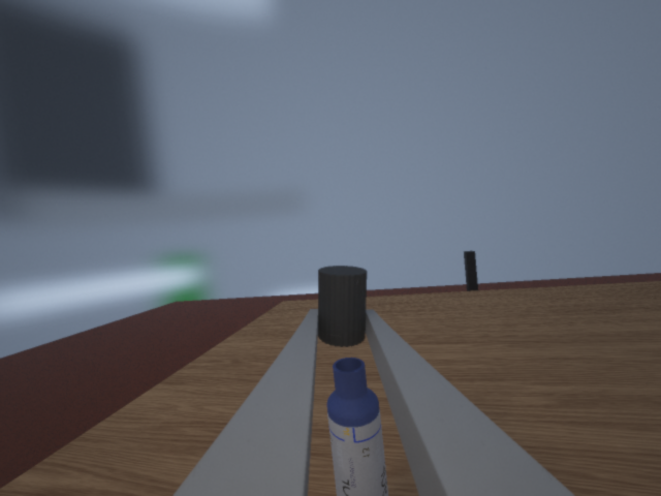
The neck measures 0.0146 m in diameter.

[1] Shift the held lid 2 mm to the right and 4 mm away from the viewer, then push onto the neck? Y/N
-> No. Swing the held lid's upper end 7 degrees to the left and 5 degrees away from the viewer, pivoting on its bottom. Then make that move, and guide it straight on.
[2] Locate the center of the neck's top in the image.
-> (348, 364)
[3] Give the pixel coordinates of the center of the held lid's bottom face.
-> (341, 335)
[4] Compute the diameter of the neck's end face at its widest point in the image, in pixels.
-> 32 px
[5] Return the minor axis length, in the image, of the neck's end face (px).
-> 16 px
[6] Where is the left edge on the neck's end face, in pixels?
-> (332, 365)
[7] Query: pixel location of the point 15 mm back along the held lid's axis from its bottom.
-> (342, 302)
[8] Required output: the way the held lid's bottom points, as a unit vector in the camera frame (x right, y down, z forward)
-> [-0.01, 0.99, 0.13]
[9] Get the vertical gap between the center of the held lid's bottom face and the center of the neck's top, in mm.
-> 15 mm
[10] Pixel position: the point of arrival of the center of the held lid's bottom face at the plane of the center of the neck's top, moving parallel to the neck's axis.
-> (345, 369)
